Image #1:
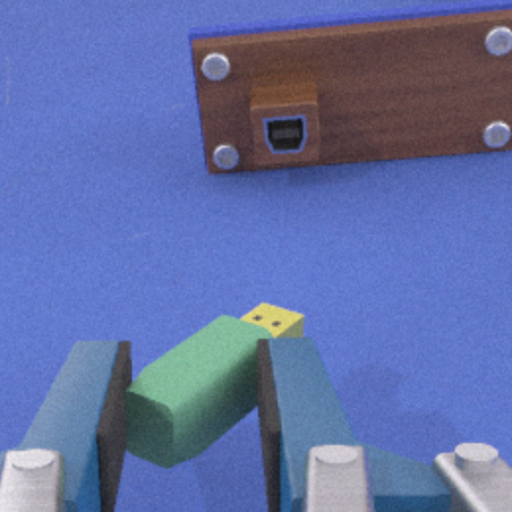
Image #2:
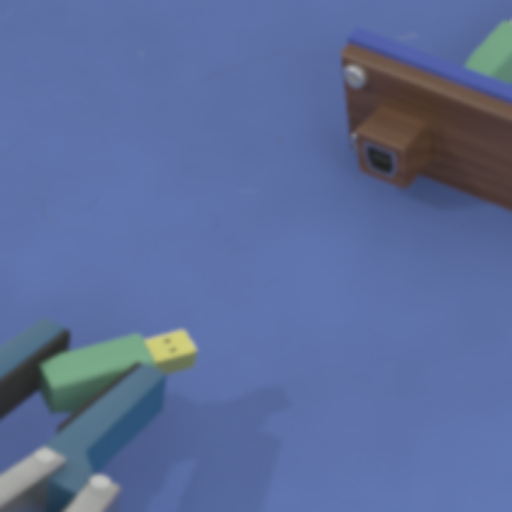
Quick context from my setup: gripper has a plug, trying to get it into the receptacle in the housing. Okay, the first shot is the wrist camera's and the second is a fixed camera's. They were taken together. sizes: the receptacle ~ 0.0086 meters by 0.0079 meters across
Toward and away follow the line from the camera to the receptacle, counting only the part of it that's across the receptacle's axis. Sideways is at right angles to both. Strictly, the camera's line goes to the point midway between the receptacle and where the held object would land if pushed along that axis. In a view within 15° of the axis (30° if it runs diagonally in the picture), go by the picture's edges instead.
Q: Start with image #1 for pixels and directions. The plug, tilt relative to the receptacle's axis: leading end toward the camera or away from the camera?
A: Away
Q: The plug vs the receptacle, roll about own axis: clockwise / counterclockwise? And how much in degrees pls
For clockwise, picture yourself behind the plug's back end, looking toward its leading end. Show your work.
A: Across its leading end, its midline runs from [262, 321] to [303, 333]
Matched to the receptacle, that would run from [262, 323] to [303, 331]
So it's rolled about 6° clockwise
Final answer: Clockwise, 6°
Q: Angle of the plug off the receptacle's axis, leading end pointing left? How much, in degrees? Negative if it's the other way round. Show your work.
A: Leading end at [283, 327]
30 mm back along its center line: [181, 404]
If it were straight, that would be at [281, 442]
The difference has a component of 101.1 px left
At about 6.82 px/mm, that's 101.1 / 6.82 = 14.8 mm
Its back end leans asin(14.8 / 30) = 30° that way, so its leading end points right
Final answer: -30
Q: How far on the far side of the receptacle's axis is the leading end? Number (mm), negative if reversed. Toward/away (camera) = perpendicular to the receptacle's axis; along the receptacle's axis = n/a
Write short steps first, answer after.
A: Image #1: leading end at [283, 327], receptacle at [285, 134]
Image #2: leading end at [190, 350], receptacle at [380, 160]
Let g be the gap along the axis, d the offset away from image #1's camera, and s the offset to the right in image #1
s ≈ -0.1 mm
In image #1 it looks 32.2 mm out along the axis: 0.4 g + 0.92 d = 32.2
In image #2 it looks 68.2 mm out along the axis: 0.8 g + 0.53 d - 0.3 s = 68.2
Solving: g = 87.1 mm, d = -2.9 mm
Final answer: -2.9
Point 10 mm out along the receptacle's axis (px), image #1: [285, 152]
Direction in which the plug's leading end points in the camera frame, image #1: [0.55, -0.37, 0.75]
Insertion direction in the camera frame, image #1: [0.06, -0.55, 0.83]
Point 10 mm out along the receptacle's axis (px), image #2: [360, 181]
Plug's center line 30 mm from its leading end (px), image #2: [78, 380]
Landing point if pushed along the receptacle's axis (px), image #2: [380, 153]
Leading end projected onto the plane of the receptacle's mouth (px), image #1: [285, 124]
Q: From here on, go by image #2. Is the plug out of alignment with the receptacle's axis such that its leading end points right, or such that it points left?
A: Right
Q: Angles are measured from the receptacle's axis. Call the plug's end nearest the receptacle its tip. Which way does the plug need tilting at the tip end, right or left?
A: Left
